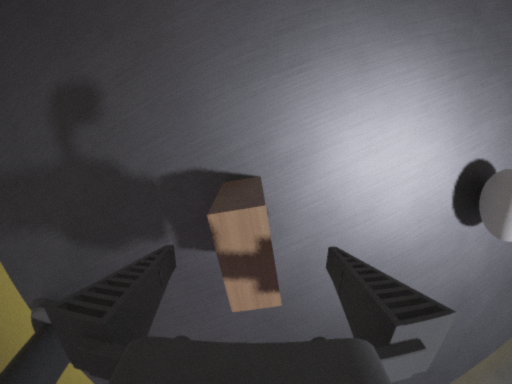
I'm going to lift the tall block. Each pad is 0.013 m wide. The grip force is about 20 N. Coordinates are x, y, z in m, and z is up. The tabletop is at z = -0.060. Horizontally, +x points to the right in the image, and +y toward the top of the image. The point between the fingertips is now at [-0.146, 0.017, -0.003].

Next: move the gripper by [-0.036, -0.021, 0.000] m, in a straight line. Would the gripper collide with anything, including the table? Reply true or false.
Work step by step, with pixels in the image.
Path of the gripper's tip: [251, 258] to [190, 288]
Height above the table: 0.057 m to 0.057 m
After 0.031 m, a finger hits the tall block at [278, 289].
Answer: true

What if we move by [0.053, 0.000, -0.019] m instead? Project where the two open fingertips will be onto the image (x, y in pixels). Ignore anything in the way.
[267, 242] and [392, 239]

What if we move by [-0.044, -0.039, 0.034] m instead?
[100, 336] and [249, 354]

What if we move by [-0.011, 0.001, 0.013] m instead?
[149, 264] and [313, 268]

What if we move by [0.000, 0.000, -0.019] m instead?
[183, 241] and [319, 243]
